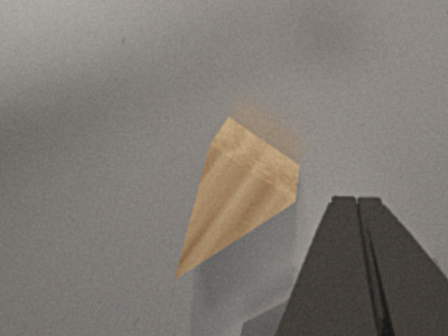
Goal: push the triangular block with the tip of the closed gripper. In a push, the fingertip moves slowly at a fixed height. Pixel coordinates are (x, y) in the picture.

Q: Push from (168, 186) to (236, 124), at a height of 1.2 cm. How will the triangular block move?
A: It slides, and turns clockwise by about 20° (seen from above).
